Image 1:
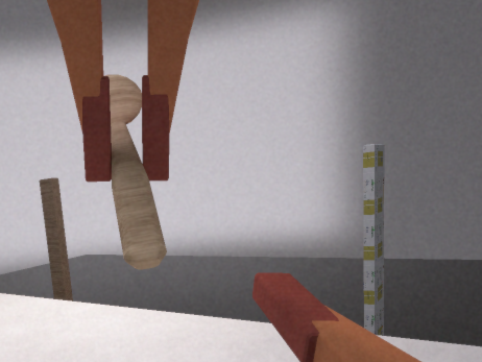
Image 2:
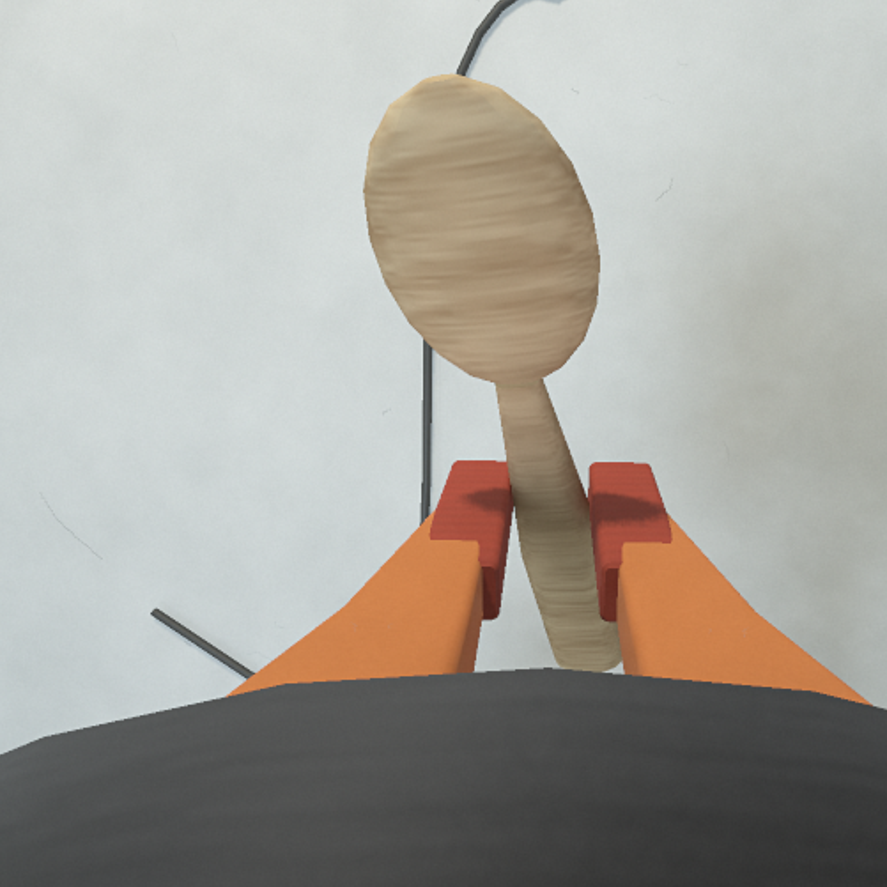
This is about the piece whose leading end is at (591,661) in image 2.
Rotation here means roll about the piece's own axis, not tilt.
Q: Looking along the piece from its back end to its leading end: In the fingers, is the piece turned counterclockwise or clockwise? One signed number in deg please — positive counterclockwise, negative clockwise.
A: -4
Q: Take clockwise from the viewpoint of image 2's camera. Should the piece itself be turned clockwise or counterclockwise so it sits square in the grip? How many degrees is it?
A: counterclockwise, 4 degrees
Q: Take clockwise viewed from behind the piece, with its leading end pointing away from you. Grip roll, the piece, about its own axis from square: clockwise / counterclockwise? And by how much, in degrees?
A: clockwise, 4 degrees
